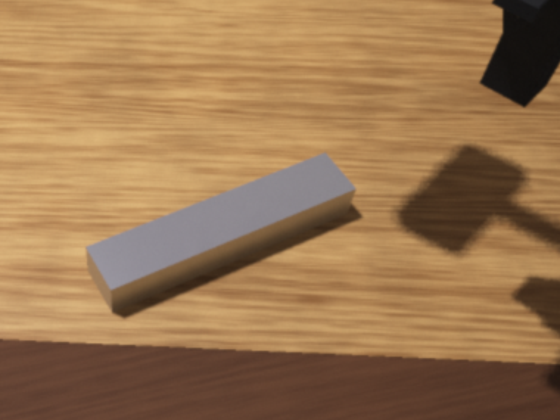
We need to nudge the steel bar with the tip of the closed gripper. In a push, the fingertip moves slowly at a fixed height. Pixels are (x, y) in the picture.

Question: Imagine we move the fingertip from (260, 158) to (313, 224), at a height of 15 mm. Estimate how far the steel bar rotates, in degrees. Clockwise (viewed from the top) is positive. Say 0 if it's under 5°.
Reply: 31
